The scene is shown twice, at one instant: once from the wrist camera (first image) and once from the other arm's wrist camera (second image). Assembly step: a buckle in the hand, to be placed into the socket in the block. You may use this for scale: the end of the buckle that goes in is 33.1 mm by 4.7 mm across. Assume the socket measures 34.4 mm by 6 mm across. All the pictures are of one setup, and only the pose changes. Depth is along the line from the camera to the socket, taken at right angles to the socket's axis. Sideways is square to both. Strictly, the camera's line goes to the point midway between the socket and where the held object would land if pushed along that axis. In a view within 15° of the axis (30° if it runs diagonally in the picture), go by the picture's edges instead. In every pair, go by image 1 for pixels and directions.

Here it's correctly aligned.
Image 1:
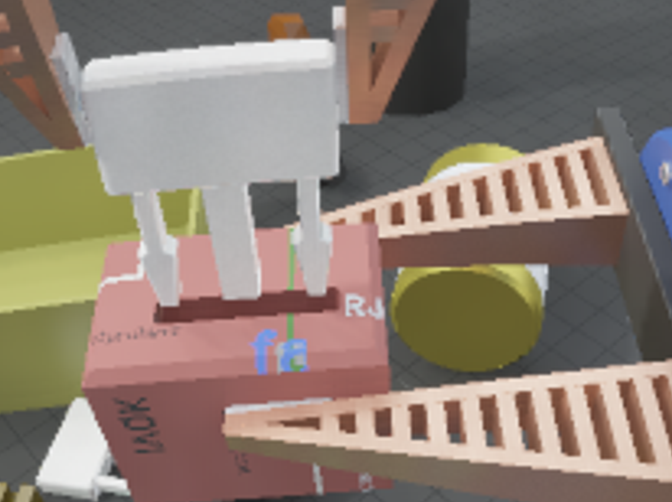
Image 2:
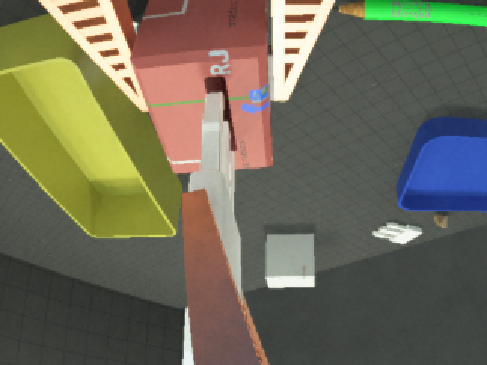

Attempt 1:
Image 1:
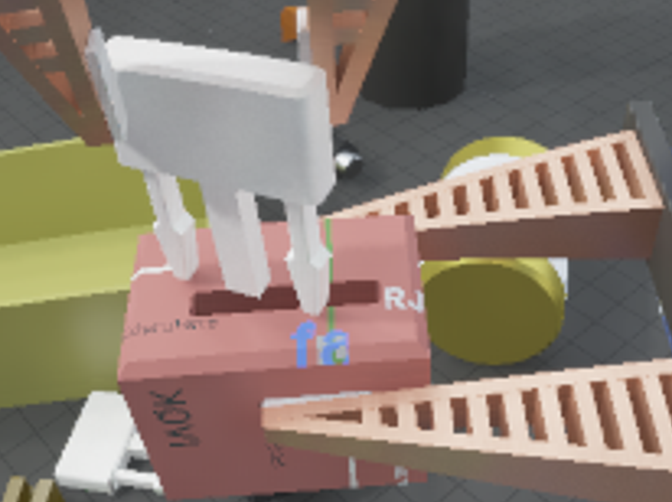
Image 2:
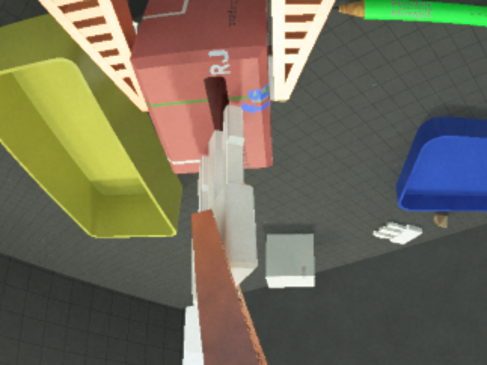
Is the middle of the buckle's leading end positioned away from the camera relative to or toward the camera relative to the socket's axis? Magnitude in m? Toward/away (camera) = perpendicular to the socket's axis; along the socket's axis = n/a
Away, 0.002 m
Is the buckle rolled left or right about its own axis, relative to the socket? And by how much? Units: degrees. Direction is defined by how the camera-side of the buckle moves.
Left, 26 degrees

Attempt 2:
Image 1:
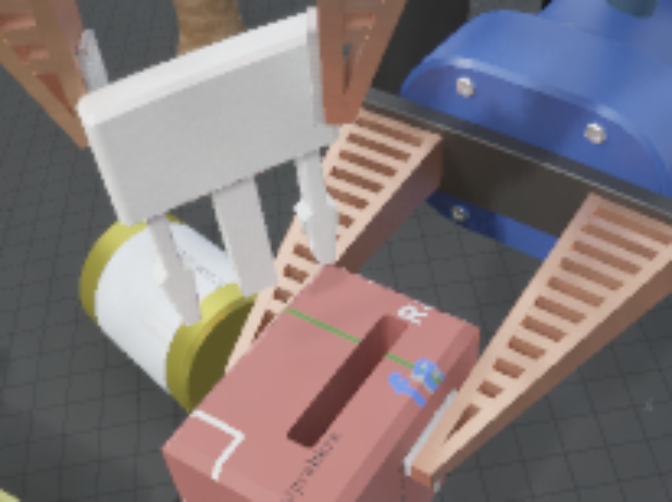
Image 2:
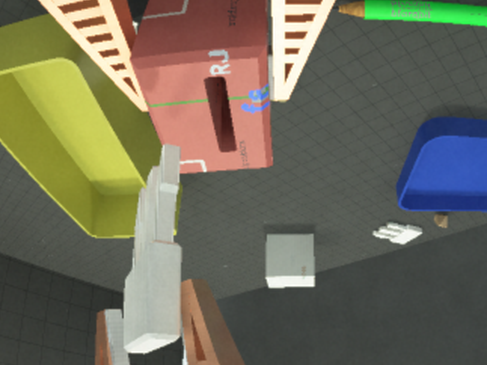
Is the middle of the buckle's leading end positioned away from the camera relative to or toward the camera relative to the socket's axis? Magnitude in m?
Away, 0.011 m
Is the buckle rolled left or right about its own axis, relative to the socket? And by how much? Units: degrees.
Left, 31 degrees

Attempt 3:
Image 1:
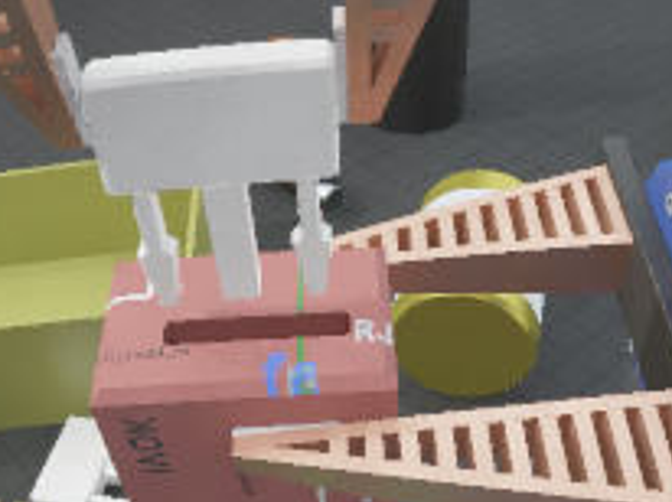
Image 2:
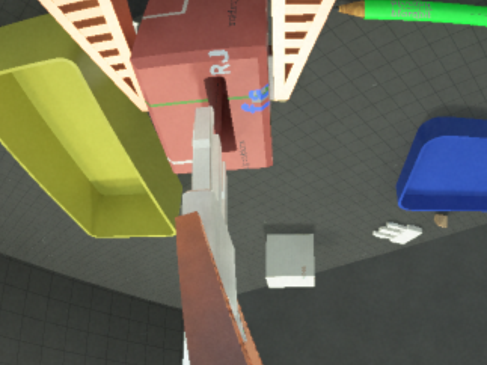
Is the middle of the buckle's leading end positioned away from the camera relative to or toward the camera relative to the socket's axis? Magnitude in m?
Away, 0.003 m
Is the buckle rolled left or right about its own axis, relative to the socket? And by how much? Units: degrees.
0 degrees

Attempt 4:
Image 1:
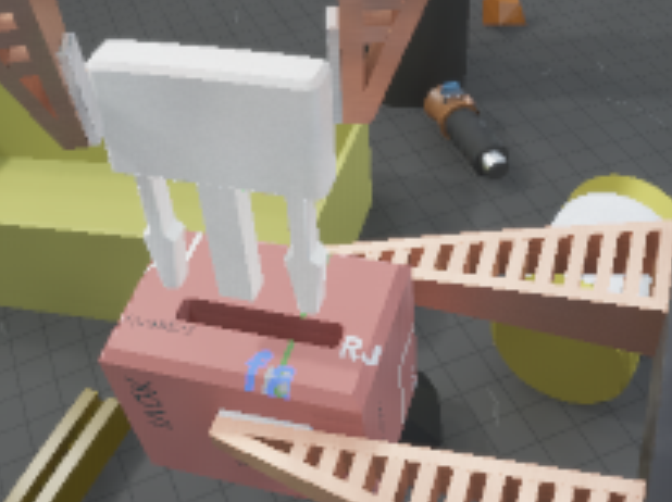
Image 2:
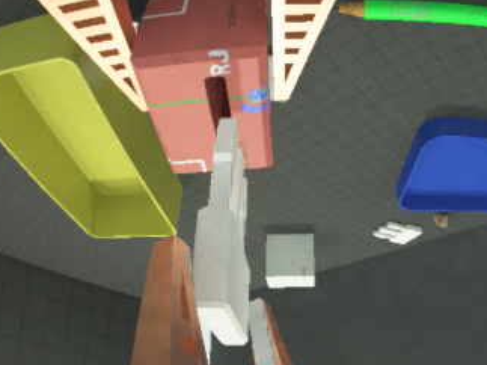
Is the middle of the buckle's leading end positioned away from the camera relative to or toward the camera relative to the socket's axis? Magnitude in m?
Toward, 0.004 m
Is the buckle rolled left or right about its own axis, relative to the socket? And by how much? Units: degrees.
0 degrees
